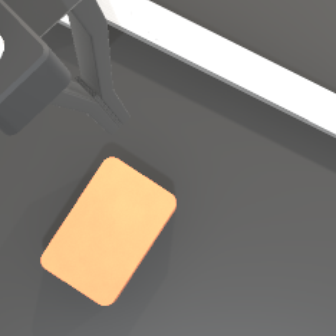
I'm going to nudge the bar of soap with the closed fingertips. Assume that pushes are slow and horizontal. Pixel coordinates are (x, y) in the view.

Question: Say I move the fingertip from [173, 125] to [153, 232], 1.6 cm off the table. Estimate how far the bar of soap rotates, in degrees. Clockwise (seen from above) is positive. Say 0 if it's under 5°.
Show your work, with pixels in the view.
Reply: In the view, it goes mostly down.
The center of mass is at [109, 231].
The push's line passes right of the center of mass.
Pushing down, right of the center of mass, turns it clockwise.
Answer: 17
